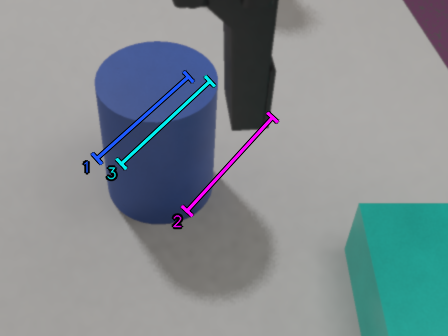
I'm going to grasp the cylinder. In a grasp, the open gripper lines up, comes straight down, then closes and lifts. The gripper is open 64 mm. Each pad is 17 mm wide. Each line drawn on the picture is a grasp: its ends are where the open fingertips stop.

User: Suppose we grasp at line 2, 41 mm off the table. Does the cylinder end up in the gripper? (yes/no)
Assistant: no
